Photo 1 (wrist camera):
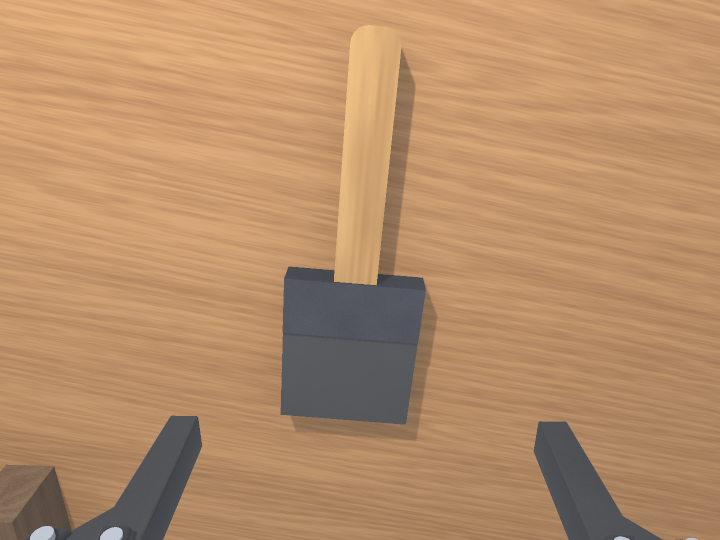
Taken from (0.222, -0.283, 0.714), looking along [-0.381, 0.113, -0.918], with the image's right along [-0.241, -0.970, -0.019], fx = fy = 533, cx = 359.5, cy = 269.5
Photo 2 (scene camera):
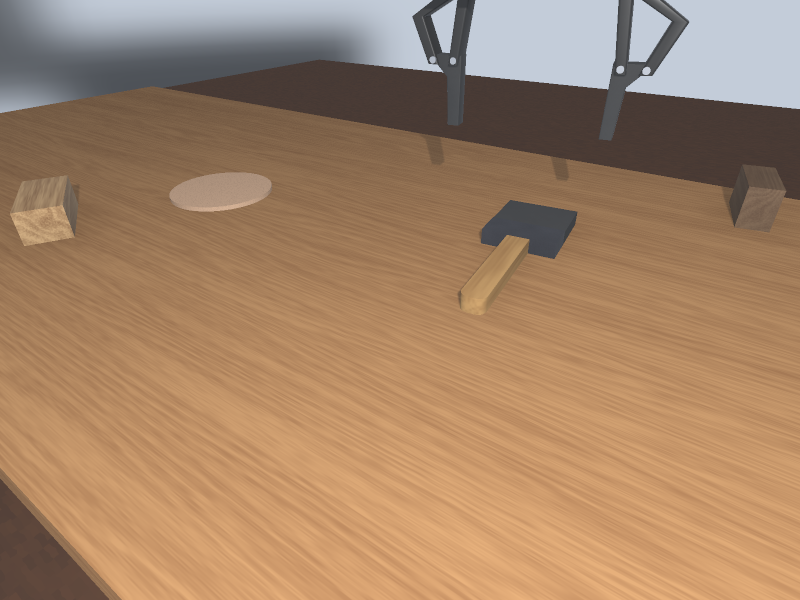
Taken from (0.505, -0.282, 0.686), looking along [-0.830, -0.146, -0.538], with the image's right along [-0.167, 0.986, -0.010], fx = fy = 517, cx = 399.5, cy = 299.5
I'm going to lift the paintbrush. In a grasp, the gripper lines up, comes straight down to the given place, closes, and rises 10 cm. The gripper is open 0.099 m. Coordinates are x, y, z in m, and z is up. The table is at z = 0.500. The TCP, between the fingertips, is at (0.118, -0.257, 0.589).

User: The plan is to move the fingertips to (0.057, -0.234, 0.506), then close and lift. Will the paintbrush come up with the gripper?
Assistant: No

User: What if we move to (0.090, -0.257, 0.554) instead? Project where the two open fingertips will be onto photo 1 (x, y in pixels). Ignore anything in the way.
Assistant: (254, 425) and (517, 429)

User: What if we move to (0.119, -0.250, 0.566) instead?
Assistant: (200, 386) and (494, 390)
